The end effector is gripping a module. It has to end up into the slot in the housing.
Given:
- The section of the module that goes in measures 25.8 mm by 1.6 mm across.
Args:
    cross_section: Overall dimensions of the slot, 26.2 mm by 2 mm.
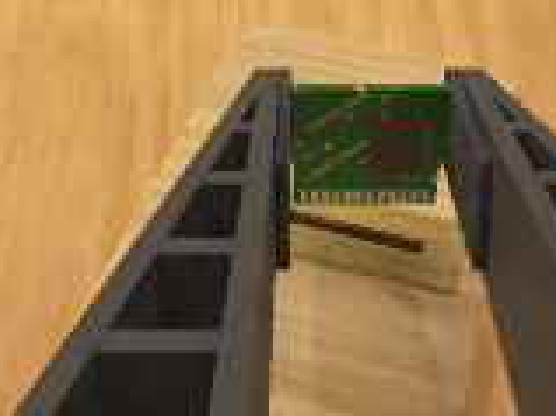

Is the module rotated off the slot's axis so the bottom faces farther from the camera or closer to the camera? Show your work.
If it were straight, the module would be seen about 41° from end-on
It's seen about 37° from end-on
Its rear end leans 41 - 37 = 4° closer to the camera, so its bottom points farther from the camera
So: farther
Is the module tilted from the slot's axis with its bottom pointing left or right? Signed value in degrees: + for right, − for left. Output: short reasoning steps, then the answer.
Bottom at (363, 201)
30 mm back along its center line: (371, 89)
If it were straight, that would be at (373, 79)
The difference has a component of 1.6 px left
At about 6.13 px/mm, that's 1.6 / 6.13 = 0.3 mm
Its rear end leans asin(0.3 / 30) = 1° that way, so its bottom points right
So: 1
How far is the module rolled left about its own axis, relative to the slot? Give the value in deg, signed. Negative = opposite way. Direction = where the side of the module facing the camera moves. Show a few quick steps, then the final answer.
Across its bottom, its midline runs from (293, 201) to (434, 201)
Matched to the slot, that would run from (296, 185) to (433, 217)
So it's rolled about 17° right
So: -17
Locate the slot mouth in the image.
(353, 231)
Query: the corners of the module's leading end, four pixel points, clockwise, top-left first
(293, 197), (433, 197), (434, 204), (293, 204)
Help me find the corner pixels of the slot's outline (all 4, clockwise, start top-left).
(288, 210), (423, 243), (421, 251), (284, 218)
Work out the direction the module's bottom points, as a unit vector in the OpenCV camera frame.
[0.00, 0.73, 0.69]
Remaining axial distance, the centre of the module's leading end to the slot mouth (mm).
6.8 mm
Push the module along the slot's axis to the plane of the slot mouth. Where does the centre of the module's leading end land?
(362, 225)
